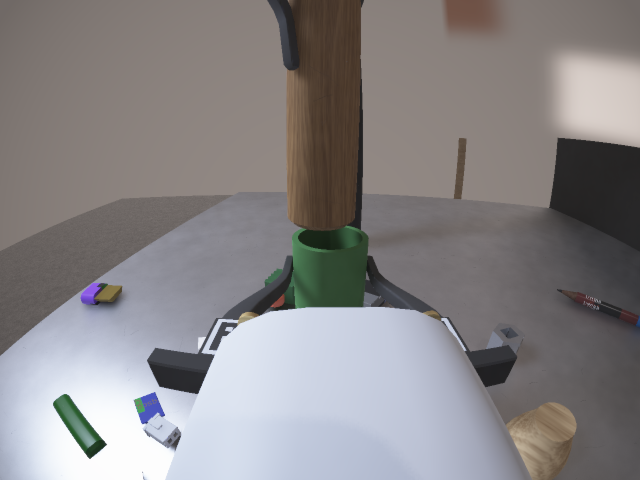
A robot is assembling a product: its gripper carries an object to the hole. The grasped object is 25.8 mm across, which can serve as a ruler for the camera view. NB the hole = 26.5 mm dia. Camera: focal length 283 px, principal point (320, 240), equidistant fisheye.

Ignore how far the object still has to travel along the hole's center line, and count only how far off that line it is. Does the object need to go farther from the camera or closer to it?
Farther from the camera, by 3.7 mm.
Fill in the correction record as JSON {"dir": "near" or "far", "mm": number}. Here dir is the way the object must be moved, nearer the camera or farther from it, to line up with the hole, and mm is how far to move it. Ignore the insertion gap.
{"dir": "far", "mm": 3.7}
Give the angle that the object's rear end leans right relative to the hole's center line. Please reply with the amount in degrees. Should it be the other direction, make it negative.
1
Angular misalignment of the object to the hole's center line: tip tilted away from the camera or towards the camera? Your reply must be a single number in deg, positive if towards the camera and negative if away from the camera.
-1
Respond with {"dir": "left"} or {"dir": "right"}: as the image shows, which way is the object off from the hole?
{"dir": "left"}
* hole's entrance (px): (330, 236)
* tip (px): (321, 220)
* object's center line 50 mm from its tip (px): (323, 87)
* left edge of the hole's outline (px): (298, 236)
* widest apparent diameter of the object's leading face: 56 px
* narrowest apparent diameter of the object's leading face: 19 px
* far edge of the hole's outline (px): (329, 225)
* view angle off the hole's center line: 68°
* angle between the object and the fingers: 12°
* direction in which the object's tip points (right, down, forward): [-0.01, 0.92, 0.39]
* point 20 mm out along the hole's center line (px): (330, 188)
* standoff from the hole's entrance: 8.1 mm
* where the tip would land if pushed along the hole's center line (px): (321, 239)
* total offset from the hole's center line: 5.2 mm
